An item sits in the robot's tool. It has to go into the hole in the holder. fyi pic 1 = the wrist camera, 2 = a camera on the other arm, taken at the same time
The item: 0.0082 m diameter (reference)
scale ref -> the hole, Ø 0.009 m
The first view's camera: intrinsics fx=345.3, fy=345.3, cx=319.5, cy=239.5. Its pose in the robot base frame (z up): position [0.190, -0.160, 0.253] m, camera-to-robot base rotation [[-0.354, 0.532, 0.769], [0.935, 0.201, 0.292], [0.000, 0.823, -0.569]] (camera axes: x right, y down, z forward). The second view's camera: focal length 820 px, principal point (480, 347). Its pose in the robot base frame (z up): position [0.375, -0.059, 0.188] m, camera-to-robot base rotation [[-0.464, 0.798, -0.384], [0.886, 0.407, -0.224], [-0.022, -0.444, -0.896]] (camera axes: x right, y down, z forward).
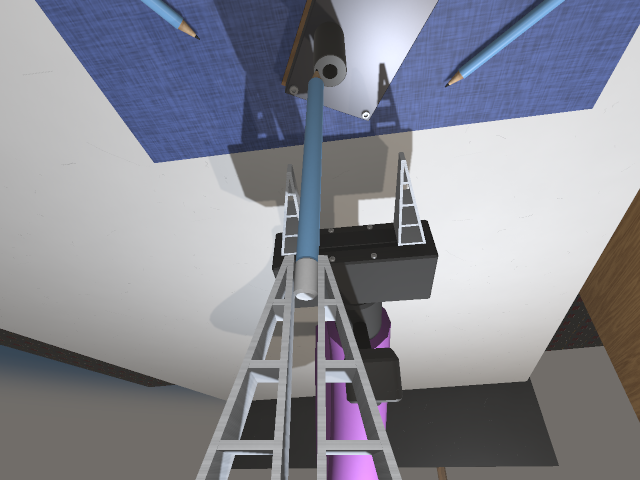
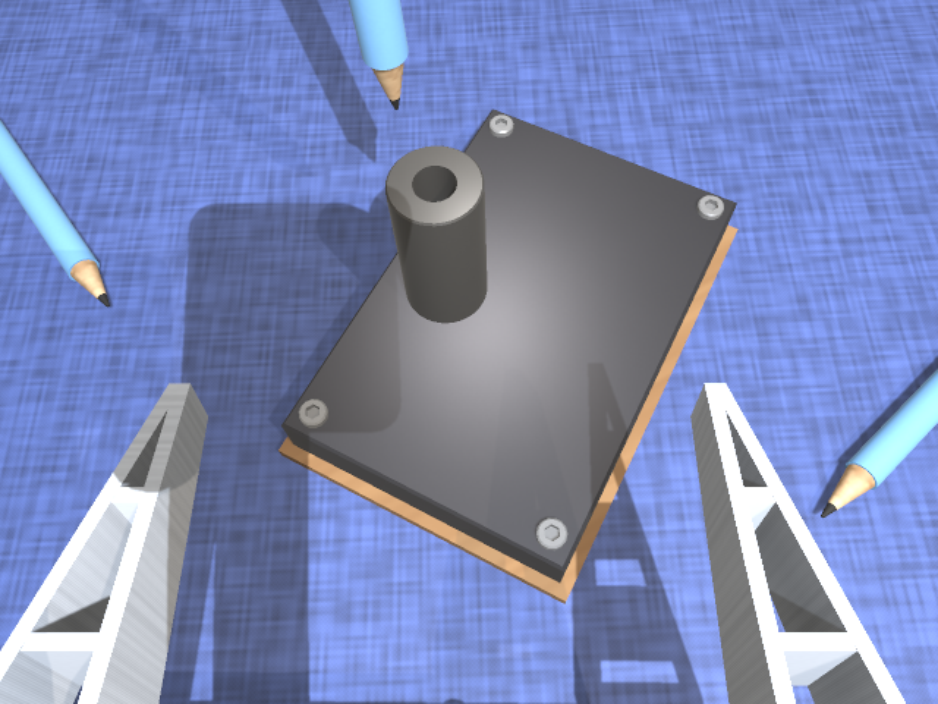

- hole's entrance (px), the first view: (330, 71)
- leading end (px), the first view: (316, 69)
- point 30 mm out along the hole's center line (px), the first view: (330, 102)
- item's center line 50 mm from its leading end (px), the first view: (313, 130)
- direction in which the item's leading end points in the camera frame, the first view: [0.02, -0.84, 0.55]
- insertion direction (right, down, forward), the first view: [0.00, -0.82, 0.57]
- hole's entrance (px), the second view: (434, 183)
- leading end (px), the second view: (396, 108)
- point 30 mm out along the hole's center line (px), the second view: (421, 70)
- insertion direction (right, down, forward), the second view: [0.02, 0.44, 0.90]
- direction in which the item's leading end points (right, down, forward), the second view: [0.05, 0.42, 0.91]
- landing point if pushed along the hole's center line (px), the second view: (403, 149)
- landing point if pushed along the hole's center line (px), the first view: (316, 58)

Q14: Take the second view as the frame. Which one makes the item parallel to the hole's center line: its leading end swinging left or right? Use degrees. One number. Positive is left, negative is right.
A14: 2

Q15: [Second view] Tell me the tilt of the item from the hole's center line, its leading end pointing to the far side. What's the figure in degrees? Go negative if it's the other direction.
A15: 1

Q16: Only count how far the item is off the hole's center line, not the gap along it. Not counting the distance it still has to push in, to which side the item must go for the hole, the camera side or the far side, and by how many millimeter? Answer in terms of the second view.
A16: To the camera side, 9.6 mm.

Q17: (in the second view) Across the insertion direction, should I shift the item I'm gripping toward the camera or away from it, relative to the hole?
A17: I should shift it toward the camera.

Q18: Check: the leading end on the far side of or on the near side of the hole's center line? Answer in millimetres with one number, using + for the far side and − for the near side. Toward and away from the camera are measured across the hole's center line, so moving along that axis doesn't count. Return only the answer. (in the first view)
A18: -8.0

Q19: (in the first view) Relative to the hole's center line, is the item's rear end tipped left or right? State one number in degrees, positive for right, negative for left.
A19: -1

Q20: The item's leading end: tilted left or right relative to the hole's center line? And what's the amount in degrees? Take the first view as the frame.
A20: right, 1 degree
